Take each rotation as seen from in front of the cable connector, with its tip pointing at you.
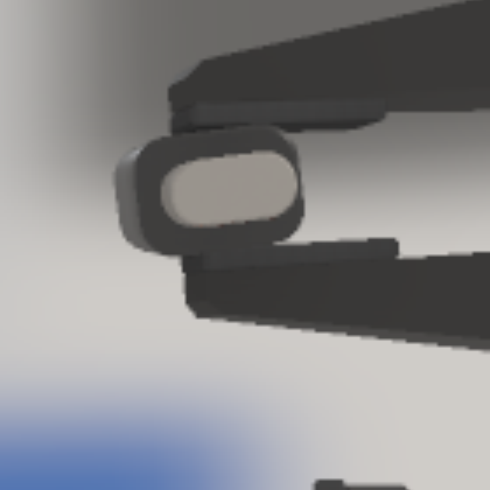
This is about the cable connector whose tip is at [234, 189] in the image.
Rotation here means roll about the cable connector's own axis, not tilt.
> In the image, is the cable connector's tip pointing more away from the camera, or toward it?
Toward
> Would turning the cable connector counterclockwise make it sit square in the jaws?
No
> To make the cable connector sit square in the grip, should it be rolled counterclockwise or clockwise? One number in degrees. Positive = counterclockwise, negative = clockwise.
-3
